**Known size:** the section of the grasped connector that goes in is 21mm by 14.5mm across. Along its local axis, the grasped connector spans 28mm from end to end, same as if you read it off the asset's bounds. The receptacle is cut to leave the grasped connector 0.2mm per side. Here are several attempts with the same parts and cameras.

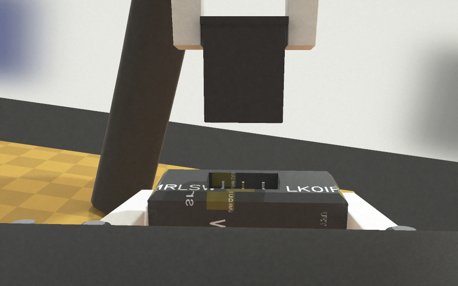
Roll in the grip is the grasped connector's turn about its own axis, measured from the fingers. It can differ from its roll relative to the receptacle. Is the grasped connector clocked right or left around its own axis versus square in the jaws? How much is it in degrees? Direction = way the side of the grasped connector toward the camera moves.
0.0°

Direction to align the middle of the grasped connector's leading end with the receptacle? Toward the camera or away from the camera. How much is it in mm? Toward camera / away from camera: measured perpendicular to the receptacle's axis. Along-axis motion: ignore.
0.0 mm

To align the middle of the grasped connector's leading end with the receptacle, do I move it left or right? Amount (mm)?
0.0 mm

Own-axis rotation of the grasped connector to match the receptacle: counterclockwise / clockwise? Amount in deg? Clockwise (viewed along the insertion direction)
0.0°
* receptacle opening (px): (243, 180)
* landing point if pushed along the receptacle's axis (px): (243, 180)

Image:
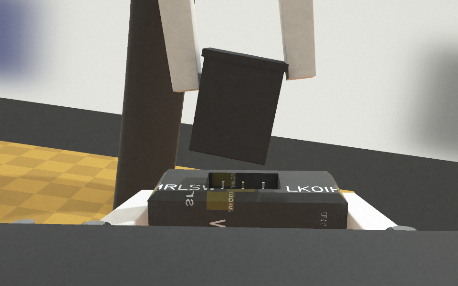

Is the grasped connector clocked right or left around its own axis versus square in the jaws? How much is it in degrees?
left, 2.6°

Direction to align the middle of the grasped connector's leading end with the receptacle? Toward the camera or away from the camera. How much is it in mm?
away, 0.6 mm

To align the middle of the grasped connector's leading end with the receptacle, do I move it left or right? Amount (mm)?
right, 4.1 mm

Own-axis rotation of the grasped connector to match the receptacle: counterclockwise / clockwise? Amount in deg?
counterclockwise, 2.6°
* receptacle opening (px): (243, 180)
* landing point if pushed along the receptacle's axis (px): (228, 181)

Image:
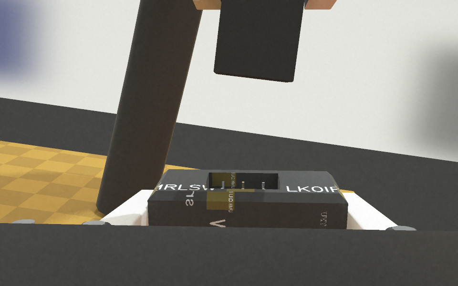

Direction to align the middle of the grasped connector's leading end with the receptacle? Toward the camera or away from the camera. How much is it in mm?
away, 0.2 mm

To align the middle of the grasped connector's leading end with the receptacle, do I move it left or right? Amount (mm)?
left, 2.3 mm

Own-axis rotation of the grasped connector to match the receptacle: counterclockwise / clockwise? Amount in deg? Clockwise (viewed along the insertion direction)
clockwise, 1.6°
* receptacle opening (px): (243, 180)
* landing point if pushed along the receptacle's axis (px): (250, 180)

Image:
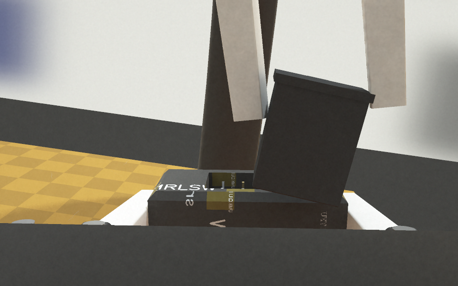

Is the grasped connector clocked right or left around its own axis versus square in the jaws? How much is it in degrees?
right, 9.2°

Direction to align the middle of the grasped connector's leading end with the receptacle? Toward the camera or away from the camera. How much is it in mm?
away, 16.8 mm

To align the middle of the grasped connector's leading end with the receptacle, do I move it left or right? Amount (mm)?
left, 13.7 mm

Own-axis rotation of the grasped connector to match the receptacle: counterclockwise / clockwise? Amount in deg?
counterclockwise, 2.4°
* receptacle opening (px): (243, 180)
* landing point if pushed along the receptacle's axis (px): (293, 202)

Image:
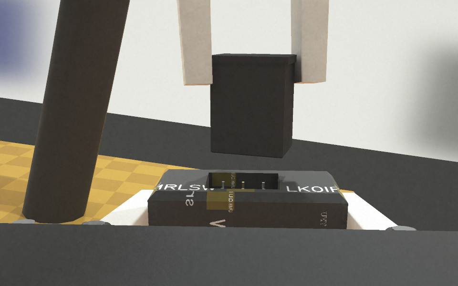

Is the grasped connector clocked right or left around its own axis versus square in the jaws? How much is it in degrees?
left, 27.1°

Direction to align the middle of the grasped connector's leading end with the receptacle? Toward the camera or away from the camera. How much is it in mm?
toward, 4.1 mm

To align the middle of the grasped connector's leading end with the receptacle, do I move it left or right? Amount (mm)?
left, 2.6 mm

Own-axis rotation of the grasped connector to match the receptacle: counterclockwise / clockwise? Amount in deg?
counterclockwise, 15.4°
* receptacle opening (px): (243, 180)
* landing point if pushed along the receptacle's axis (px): (252, 176)

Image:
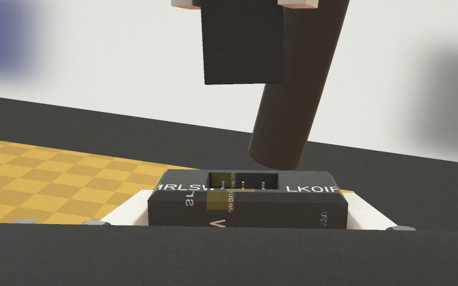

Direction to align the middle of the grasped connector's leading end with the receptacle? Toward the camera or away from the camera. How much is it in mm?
toward, 2.3 mm

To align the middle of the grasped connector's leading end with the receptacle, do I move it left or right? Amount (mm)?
left, 0.1 mm

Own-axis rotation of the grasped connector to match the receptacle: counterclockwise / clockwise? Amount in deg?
counterclockwise, 0.3°
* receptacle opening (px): (243, 180)
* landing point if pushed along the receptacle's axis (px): (243, 177)

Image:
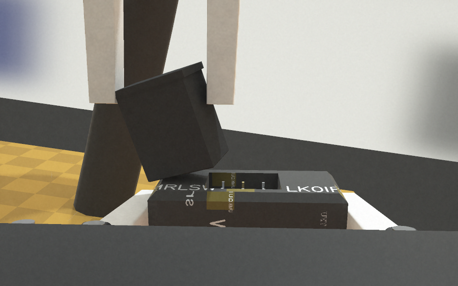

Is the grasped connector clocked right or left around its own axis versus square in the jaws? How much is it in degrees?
left, 15.0°

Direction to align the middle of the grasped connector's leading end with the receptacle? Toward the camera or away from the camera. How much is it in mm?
toward, 2.1 mm

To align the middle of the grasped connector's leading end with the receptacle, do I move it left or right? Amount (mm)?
right, 15.6 mm

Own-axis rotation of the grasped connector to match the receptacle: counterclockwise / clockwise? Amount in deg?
counterclockwise, 15.1°
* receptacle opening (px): (243, 180)
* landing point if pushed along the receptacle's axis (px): (190, 178)
